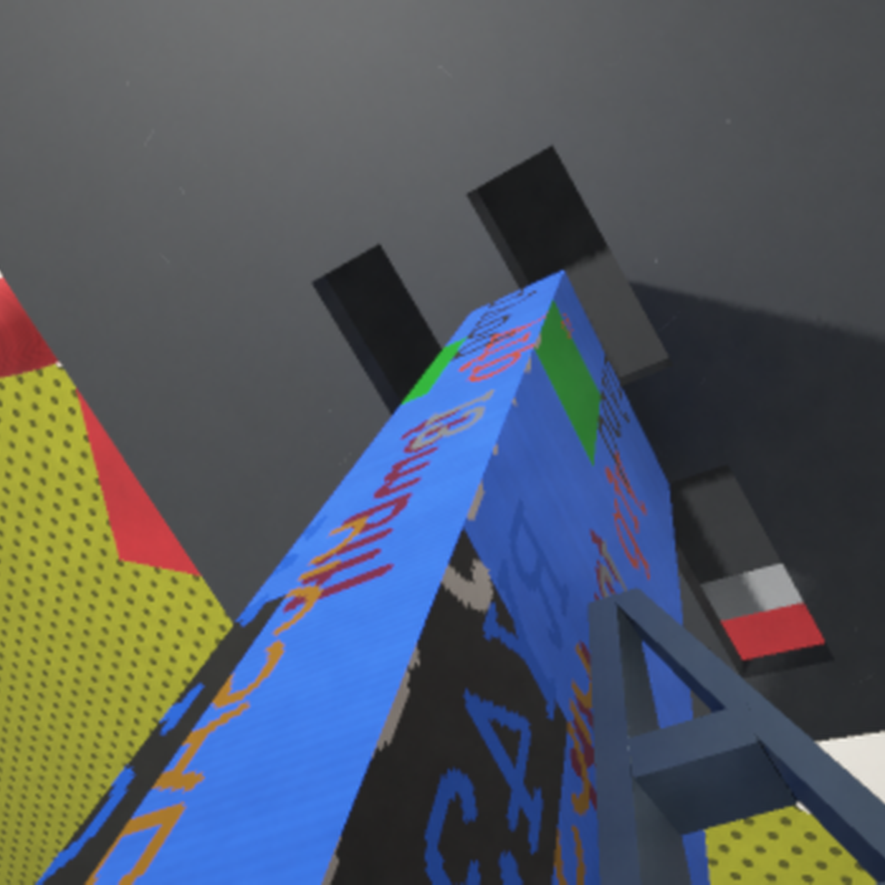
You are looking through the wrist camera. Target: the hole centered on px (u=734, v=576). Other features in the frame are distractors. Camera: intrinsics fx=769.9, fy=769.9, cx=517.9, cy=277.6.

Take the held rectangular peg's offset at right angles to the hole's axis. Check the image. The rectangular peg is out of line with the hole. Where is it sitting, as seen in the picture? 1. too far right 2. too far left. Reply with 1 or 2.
2
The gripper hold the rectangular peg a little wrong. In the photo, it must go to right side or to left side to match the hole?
Right side
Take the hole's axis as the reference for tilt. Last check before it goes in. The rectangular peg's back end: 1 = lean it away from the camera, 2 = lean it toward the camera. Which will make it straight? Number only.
1
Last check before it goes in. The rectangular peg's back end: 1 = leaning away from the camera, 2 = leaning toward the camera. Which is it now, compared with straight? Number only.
2
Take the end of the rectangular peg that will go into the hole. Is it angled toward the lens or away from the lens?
Away from the lens
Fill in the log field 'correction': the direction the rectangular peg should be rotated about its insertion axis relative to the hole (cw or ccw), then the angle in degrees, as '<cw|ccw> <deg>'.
ccw 3
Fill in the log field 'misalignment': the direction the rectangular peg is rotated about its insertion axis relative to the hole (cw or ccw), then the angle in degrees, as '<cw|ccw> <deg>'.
cw 3
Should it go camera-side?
No.
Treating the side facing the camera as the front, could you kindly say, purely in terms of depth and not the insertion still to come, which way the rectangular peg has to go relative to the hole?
Toward the back
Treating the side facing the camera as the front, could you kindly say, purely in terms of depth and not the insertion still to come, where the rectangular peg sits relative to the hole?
In front of it
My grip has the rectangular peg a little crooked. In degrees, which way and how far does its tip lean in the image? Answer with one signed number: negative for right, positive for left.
9°
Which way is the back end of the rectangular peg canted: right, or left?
It's canted right.
